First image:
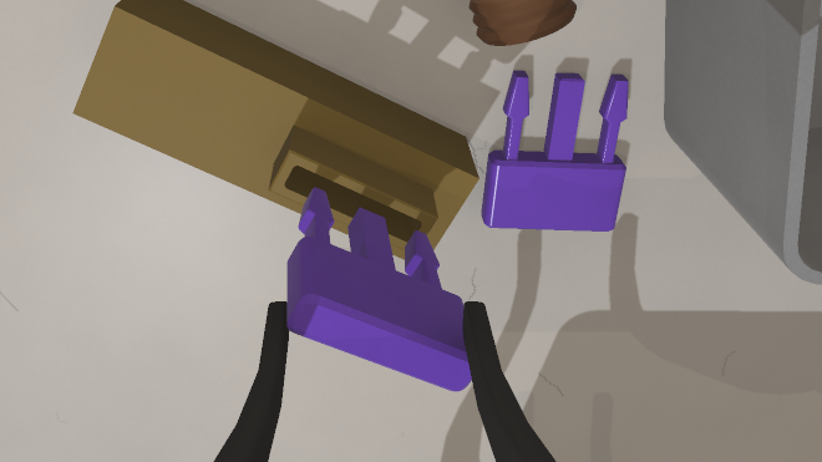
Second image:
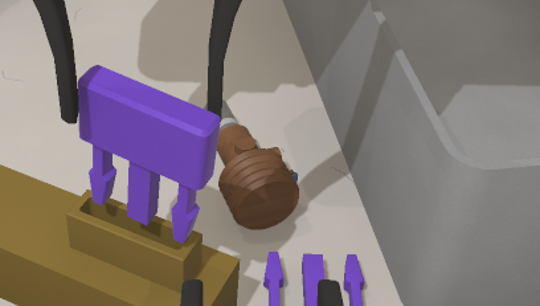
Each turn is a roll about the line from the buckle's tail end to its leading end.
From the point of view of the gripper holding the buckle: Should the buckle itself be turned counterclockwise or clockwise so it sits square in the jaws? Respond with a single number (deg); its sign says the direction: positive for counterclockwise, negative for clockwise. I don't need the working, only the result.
27.7
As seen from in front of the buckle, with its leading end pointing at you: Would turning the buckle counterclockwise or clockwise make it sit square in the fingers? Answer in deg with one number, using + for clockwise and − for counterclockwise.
27.7
